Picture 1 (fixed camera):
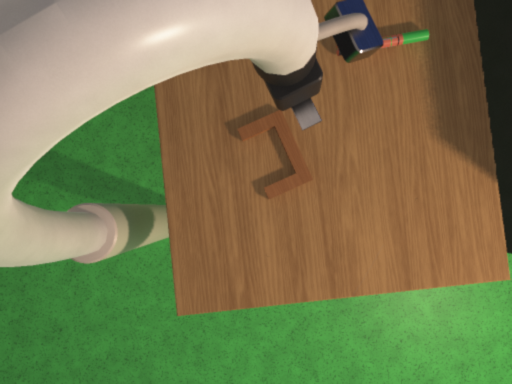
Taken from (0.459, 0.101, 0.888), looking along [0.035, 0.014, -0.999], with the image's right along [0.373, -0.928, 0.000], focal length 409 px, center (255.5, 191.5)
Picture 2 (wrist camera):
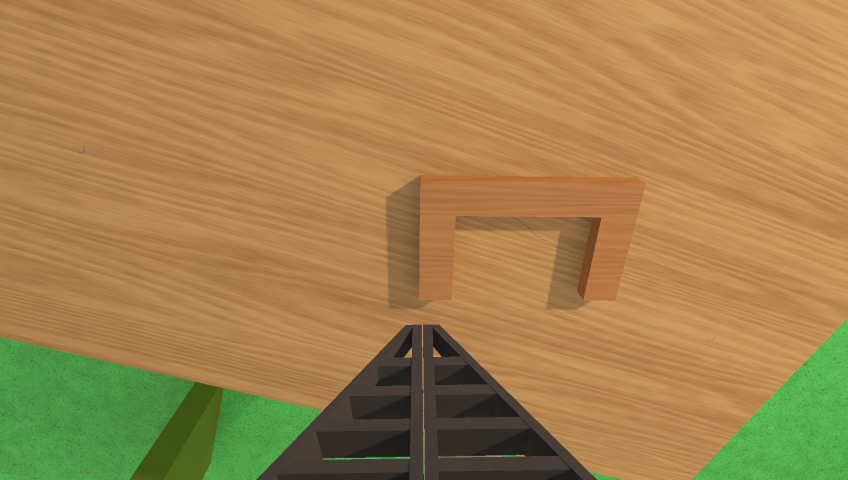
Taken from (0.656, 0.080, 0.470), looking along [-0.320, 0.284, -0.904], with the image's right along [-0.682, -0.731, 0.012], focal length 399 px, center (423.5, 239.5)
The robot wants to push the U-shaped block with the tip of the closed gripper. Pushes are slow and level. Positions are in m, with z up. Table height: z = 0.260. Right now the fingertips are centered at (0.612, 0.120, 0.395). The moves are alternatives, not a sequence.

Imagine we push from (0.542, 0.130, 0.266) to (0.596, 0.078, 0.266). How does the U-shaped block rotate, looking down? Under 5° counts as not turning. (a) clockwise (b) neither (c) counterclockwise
a

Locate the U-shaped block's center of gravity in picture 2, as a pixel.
(524, 226)

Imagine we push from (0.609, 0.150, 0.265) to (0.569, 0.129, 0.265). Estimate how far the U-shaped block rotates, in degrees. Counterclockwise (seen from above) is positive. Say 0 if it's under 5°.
9

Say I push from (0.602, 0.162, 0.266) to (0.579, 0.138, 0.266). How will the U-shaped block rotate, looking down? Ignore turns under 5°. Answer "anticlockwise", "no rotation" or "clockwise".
no rotation
